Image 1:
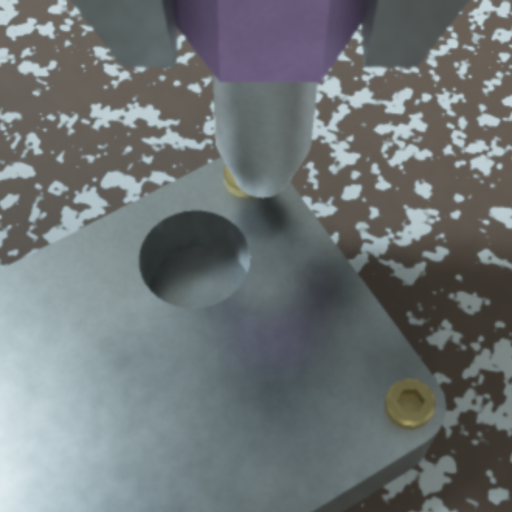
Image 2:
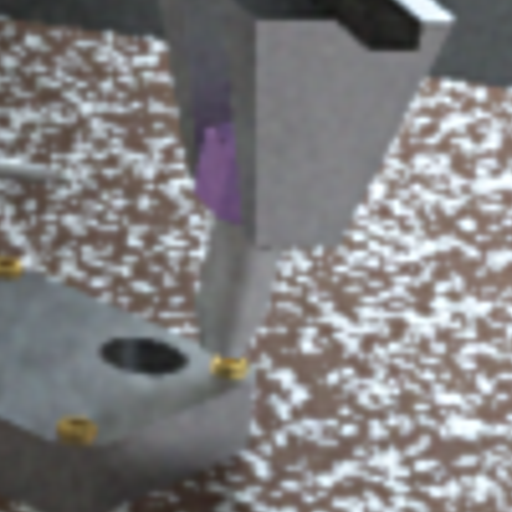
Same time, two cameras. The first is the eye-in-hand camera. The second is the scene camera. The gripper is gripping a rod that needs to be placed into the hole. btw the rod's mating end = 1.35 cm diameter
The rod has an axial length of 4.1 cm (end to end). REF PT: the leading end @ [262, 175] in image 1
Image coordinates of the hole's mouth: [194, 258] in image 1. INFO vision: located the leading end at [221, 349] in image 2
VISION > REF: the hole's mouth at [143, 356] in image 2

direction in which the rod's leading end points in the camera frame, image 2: [-0.20, 0.94, 0.28]
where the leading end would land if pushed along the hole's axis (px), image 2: [217, 377]
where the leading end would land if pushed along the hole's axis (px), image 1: [262, 196]
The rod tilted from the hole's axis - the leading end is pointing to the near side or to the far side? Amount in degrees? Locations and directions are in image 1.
5° to the near side
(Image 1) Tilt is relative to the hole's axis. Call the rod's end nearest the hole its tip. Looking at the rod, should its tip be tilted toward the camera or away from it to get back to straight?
away
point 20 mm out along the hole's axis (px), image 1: [182, 181]
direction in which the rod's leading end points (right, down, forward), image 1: [-0.03, 0.45, 0.89]
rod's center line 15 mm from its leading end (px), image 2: [238, 274]
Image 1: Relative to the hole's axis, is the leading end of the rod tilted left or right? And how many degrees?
2° left
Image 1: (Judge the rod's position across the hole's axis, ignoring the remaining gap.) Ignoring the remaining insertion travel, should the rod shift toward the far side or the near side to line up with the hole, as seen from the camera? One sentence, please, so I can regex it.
It should shift toward the near side.
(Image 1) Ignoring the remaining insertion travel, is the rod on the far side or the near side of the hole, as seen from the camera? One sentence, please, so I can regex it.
It is on the far side.
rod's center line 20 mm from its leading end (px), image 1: [265, 73]
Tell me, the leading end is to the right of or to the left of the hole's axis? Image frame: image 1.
right
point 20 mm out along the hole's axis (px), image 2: [156, 255]
